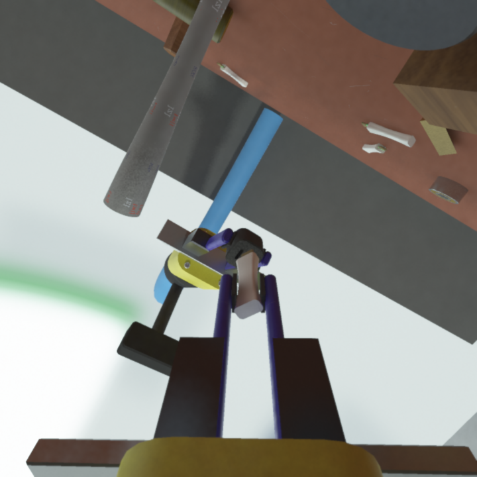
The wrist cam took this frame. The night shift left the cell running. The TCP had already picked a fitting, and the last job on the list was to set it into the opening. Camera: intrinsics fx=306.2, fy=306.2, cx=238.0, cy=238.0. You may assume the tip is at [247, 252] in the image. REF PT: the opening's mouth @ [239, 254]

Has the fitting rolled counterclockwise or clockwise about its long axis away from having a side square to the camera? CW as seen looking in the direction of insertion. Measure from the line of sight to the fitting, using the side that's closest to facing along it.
Counterclockwise
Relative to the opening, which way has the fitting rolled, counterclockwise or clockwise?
Clockwise
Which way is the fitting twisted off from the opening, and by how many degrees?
Clockwise, 25°
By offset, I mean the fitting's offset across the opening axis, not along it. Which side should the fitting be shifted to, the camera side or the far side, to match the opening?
The far side, 8.9 mm.
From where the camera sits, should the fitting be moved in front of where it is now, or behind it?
behind
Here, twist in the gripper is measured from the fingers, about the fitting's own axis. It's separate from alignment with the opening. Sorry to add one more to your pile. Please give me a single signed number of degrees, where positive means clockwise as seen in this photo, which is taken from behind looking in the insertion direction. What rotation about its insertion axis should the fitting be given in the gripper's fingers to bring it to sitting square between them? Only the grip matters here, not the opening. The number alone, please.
30
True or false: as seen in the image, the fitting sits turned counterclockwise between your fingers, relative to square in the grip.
True
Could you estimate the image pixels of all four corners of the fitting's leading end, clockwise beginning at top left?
[241, 254], [252, 248], [253, 250], [242, 256]
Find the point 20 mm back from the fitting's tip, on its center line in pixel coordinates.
[247, 272]
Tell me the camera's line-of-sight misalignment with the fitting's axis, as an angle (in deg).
30
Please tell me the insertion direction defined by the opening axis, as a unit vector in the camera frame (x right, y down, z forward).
[0.03, -0.46, 0.89]
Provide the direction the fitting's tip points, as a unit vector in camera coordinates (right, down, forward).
[0.02, -0.46, 0.89]
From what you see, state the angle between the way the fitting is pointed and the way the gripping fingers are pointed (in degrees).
1
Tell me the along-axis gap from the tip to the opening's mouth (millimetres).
12.9
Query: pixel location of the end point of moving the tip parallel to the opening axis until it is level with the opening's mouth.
[247, 241]
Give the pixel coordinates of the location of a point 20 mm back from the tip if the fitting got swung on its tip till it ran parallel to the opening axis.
[247, 272]
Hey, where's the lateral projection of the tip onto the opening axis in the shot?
[238, 265]
